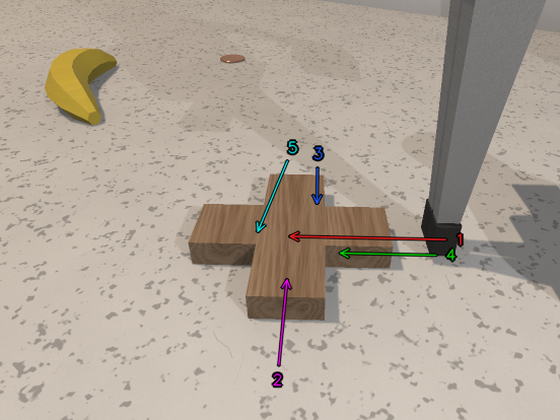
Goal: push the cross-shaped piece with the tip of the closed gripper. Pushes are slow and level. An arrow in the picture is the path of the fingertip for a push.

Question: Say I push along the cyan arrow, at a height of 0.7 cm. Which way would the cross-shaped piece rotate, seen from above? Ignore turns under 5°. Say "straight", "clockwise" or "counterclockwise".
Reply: counterclockwise

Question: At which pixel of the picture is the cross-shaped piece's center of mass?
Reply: (292, 234)
